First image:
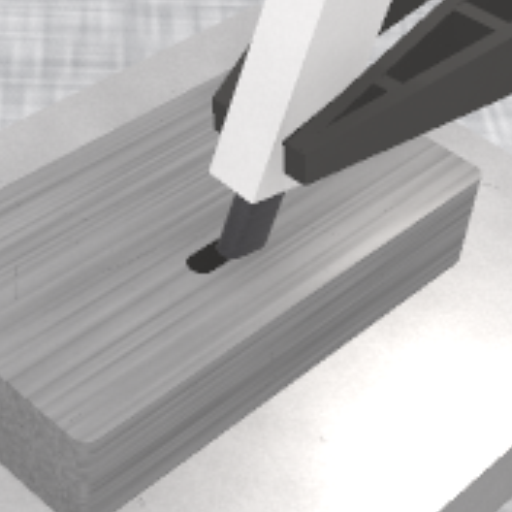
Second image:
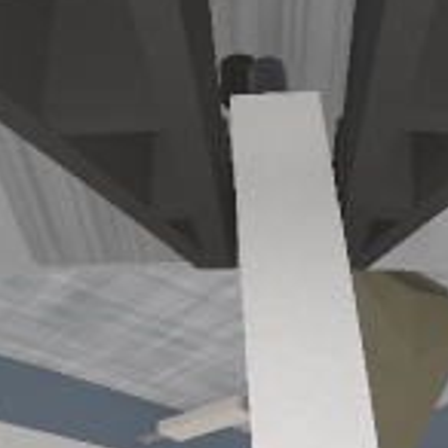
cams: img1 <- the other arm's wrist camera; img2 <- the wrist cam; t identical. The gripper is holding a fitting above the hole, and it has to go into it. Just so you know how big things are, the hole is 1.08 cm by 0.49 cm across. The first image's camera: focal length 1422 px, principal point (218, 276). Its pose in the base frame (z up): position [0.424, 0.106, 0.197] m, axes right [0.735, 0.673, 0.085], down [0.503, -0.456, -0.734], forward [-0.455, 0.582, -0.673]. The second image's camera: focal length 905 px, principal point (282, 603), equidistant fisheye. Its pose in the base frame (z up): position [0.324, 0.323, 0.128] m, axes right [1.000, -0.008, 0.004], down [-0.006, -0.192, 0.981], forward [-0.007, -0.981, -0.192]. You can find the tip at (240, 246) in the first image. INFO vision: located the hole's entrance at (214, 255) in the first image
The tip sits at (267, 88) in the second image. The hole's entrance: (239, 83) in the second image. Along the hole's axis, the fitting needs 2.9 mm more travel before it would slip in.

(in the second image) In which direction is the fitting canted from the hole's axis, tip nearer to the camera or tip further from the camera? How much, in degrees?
12 deg further
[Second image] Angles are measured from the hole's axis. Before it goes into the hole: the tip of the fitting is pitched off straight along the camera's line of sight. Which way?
Away from the lens
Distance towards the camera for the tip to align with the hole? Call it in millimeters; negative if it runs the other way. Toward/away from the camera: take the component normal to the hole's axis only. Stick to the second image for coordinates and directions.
-2.1
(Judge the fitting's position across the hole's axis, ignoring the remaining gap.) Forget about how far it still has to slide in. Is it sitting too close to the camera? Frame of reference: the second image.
Yes
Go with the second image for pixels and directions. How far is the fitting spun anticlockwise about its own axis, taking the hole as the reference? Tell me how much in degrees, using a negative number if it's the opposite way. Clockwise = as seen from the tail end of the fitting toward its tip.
1
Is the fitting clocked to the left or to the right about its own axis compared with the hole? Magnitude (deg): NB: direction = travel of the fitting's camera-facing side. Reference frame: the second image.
1 deg left
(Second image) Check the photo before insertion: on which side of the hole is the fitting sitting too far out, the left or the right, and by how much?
The right, 3.4 mm
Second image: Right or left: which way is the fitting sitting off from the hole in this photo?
right
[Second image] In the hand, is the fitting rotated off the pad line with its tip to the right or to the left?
left
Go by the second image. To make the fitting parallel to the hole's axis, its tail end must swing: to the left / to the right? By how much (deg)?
3 deg left
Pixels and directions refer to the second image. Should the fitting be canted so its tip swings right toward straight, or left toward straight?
Right
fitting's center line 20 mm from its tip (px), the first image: (279, 140)
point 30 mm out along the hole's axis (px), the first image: (232, 100)
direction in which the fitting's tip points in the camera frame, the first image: [-0.27, 0.78, 0.57]
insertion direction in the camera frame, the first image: [-0.09, 0.73, 0.67]
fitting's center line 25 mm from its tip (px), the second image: (282, 223)
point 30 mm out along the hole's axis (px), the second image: (234, 282)
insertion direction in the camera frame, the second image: [0.00, -0.98, 0.19]
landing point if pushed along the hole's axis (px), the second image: (267, 72)
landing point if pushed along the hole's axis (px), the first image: (239, 260)
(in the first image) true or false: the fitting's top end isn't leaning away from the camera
false
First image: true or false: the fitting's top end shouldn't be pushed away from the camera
true
